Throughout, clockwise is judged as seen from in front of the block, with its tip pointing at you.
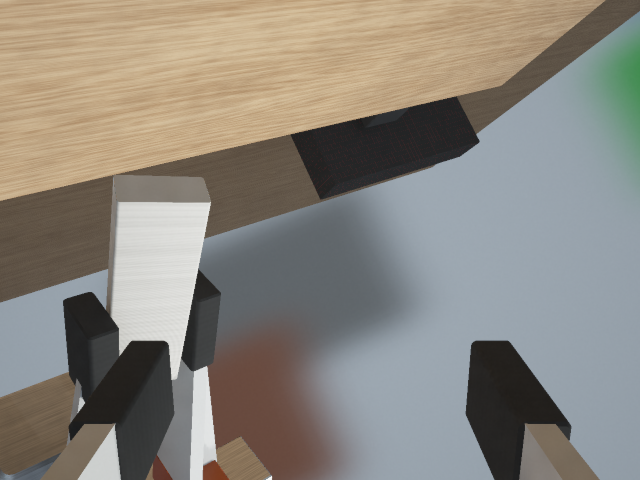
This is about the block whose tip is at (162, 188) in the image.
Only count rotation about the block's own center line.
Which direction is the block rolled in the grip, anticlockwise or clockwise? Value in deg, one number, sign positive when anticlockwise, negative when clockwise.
-19
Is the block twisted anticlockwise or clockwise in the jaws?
Clockwise
